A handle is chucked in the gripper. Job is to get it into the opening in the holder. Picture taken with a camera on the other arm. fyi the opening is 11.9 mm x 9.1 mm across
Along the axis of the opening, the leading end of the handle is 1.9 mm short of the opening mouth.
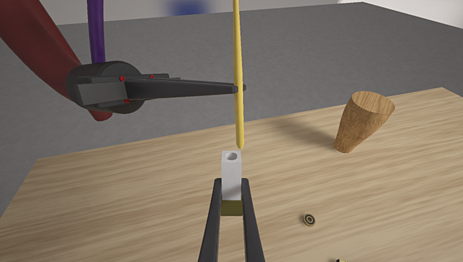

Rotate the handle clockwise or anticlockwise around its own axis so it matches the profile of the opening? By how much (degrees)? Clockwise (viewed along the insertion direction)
Can't tell exactly from this view: probably between 9° clockwise and 30° anticlockwise. A closer look or another angle would help.
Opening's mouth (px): (231, 156)
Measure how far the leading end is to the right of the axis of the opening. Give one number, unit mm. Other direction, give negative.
7
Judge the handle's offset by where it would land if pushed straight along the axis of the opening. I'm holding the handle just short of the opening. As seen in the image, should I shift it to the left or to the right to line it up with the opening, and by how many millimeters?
To the left, 7 mm
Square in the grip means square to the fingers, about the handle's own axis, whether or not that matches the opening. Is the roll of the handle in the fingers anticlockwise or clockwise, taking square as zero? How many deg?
Can't tell exactly from this view: probably between 2° clockwise and 37° anticlockwise. I'd look again from closer, or from another side.
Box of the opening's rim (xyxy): [225, 152, 237, 160]
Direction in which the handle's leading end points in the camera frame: [0.04, 0.95, 0.31]
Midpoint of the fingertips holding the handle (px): (240, 88)
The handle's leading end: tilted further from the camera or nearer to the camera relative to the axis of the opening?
Nearer
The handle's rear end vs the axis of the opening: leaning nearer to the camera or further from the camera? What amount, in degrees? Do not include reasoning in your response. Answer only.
Further, 4°
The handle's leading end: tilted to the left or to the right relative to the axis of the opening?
Right
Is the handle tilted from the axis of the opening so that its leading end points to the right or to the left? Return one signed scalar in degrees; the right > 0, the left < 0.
3
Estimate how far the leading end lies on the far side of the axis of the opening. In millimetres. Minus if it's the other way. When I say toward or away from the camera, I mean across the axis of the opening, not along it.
11
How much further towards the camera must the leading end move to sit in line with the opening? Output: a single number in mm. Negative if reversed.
11
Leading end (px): (240, 147)
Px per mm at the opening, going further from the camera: 0.6
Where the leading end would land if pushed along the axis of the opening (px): (240, 149)
